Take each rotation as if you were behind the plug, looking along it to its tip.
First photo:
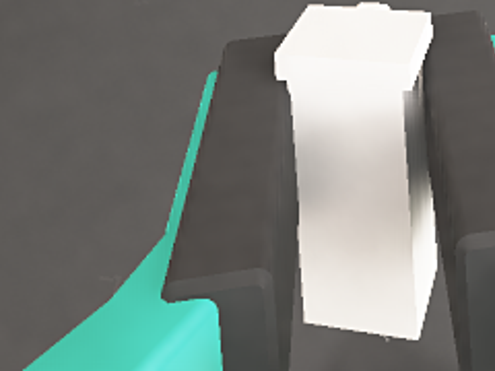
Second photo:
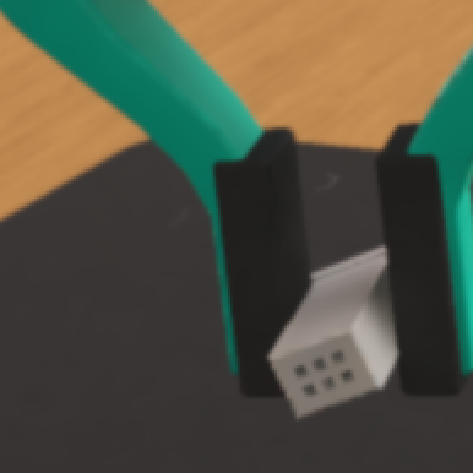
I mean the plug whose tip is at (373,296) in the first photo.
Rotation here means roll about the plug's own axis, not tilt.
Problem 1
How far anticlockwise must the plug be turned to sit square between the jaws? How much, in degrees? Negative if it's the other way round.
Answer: 19.5
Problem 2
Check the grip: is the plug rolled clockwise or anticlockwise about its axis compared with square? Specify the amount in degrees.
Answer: clockwise, 19.5°
